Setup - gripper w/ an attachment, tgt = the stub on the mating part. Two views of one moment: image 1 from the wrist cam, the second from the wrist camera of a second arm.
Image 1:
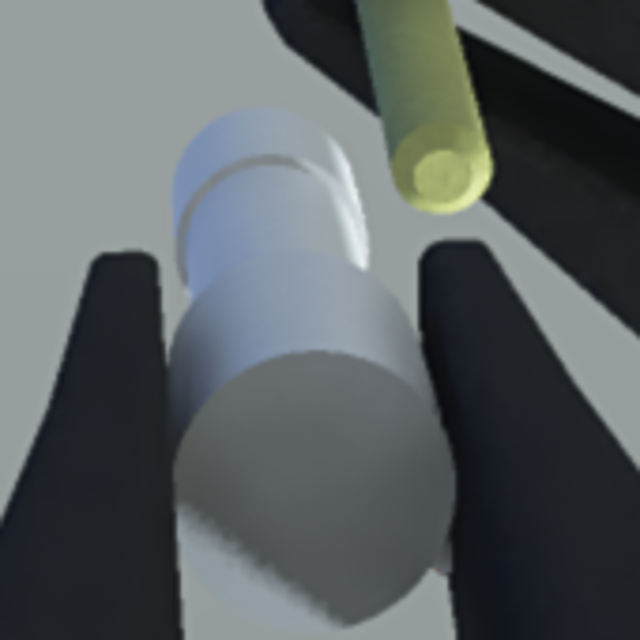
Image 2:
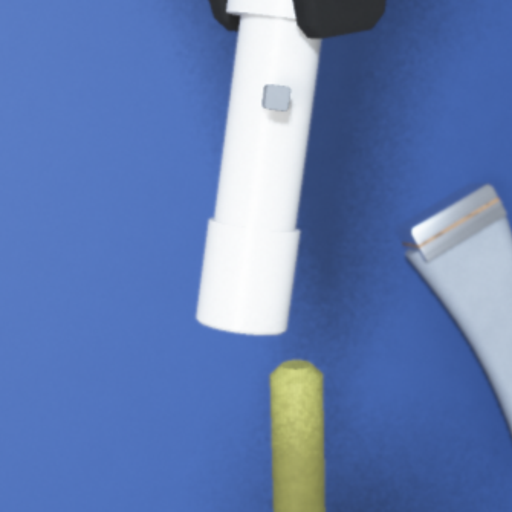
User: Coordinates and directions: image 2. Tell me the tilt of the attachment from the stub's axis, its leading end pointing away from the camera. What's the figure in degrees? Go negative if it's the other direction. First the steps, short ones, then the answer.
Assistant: If it were straight, the attachment would be seen about 74° from end-on
It's seen about 81° from end-on
Its rear end leans 81 - 74 = 7° away from the camera, so its leading end points toward the camera
=> -7
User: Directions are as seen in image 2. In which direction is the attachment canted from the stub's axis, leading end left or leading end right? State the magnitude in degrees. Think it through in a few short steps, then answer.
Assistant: Leading end at (241,326)
30 mm back along its center line: (280,31)
If it were straight, that would be at (232,29)
The difference has a component of 48.3 px right
At about 10.16 px/mm, that's 48.3 / 10.16 = 4.8 mm
Its rear end leans asin(4.8 / 30) = 9° that way, so its leading end points left
=> left, 9°
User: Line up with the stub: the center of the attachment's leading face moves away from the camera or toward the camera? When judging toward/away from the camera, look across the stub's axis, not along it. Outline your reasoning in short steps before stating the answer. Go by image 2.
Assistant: Image 2: leading end at (241,326), stub at (296,364)
Image 1: leading end at (262,195), stub at (443,177)
Let g be the gap along the axis, d the offset away from image 2's camera, and s the offset to the right in image 2
s ≈ -5.4 mm
In image 2 it looks 4.0 mm out along the axis: 0.95 g + 0.3 d + 0.01 s = 4.0
In image 1 it looks -1.1 mm out along the axis: 0.44 g - 0.66 d - 0.61 s = -1.1
Solving: g = 1.8 mm, d = 7.8 mm
=> toward
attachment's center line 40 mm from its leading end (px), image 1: (305,445)
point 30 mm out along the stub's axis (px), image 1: (514,477)
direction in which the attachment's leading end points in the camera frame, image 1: [0.02, -0.07, 1.00]
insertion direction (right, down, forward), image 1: [0.01, -0.27, 0.96]
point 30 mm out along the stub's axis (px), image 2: (289,54)
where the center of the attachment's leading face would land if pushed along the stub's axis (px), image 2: (241,342)
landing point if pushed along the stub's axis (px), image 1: (260,179)
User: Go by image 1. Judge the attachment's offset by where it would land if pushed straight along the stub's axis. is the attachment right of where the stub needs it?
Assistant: no
